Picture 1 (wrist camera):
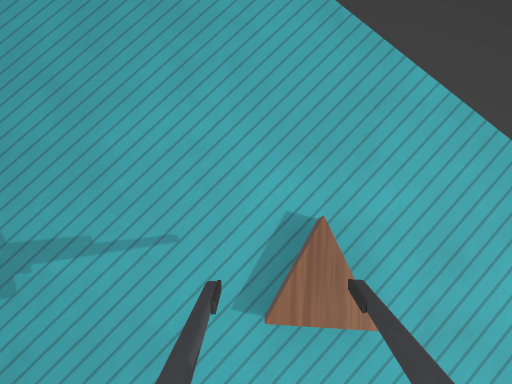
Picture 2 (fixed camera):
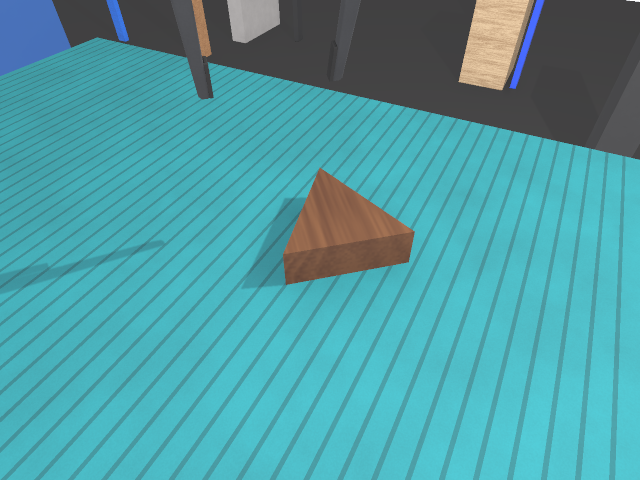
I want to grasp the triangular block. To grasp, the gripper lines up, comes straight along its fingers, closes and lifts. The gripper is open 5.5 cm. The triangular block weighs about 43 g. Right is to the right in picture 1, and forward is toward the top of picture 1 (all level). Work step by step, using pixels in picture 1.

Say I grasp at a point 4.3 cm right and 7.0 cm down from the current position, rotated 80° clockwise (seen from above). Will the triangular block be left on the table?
Open fingertips: (332, 232) and (352, 316)
Their height above the table: 3.3 cm
Way in: clear.
Between the pads: nothing. They close 0.7 cm short of it.
Answer: Yes
